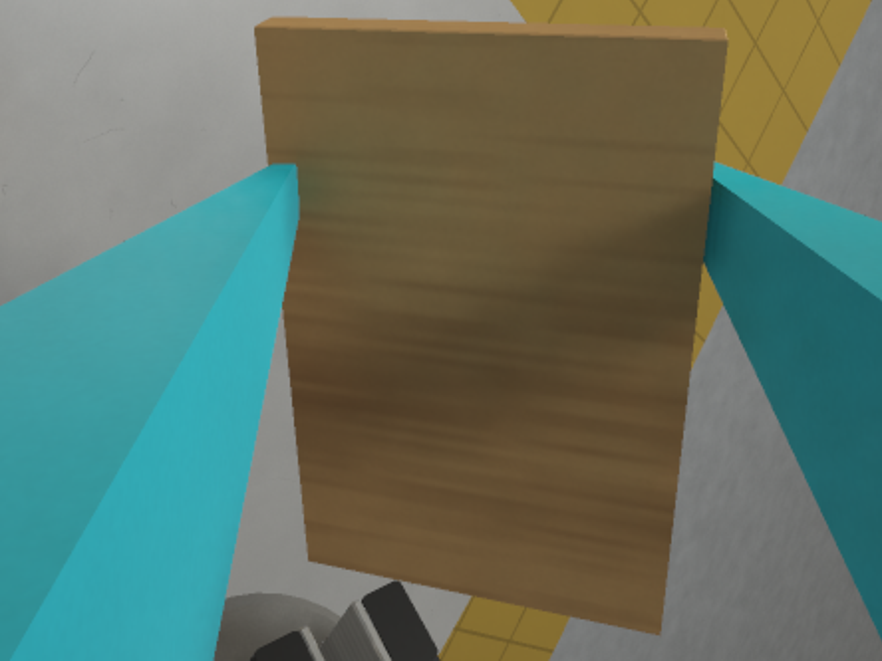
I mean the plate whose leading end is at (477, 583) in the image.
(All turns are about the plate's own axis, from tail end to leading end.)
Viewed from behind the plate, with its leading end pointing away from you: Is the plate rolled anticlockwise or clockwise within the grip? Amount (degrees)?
clockwise, 15.4°
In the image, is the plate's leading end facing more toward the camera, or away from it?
away
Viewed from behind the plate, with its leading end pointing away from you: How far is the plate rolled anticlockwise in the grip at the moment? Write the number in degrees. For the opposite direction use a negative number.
-15.4
